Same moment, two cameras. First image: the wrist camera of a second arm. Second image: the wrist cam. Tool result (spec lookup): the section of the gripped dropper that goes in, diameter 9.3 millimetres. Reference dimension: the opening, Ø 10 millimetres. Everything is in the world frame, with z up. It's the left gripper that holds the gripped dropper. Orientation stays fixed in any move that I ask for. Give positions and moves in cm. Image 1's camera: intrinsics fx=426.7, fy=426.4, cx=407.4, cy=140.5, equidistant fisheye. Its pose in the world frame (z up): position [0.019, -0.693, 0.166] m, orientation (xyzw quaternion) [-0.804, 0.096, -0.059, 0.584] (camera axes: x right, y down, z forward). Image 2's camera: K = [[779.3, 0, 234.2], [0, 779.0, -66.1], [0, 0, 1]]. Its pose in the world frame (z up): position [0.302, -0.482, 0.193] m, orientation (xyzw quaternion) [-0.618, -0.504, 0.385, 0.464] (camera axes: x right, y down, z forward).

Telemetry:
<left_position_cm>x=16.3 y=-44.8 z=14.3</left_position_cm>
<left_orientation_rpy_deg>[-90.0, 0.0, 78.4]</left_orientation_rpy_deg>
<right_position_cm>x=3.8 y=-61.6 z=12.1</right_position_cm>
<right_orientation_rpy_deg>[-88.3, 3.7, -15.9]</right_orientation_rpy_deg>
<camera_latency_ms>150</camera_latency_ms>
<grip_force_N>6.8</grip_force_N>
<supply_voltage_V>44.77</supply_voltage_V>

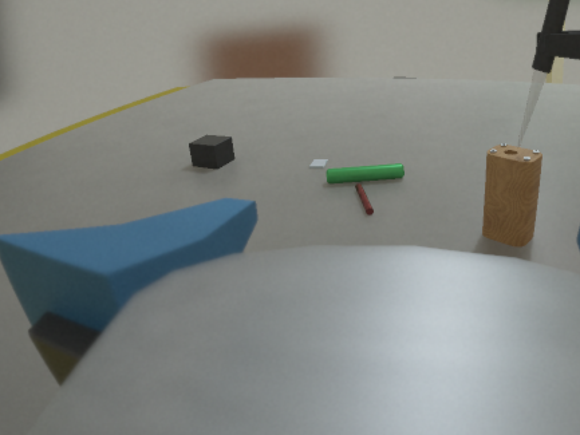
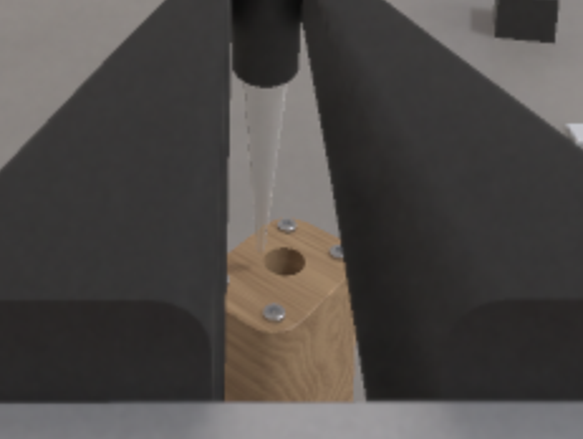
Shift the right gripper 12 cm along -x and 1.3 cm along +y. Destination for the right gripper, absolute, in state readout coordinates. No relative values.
x=-8.2 y=-60.3 z=12.1
